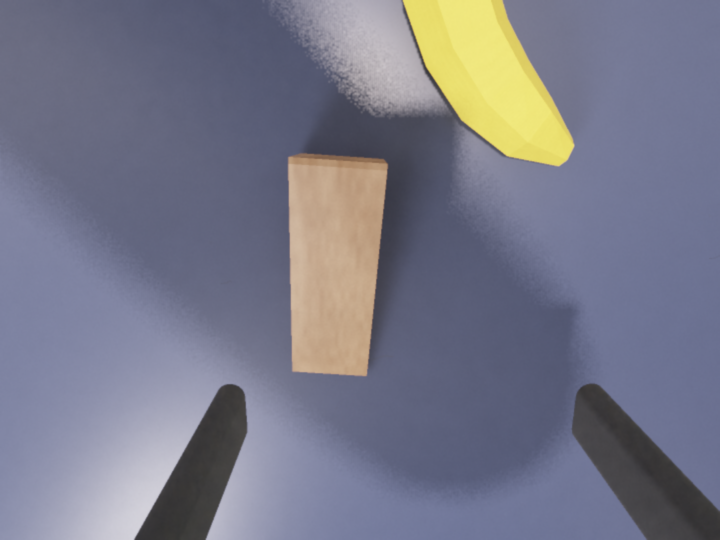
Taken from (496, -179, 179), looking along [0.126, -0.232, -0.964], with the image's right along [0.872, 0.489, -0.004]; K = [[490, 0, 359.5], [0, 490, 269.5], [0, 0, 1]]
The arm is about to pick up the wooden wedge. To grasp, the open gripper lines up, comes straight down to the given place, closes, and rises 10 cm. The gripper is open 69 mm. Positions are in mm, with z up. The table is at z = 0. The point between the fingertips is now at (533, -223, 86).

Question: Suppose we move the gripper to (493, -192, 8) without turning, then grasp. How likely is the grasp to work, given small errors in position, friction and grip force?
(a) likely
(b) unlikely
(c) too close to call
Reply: a
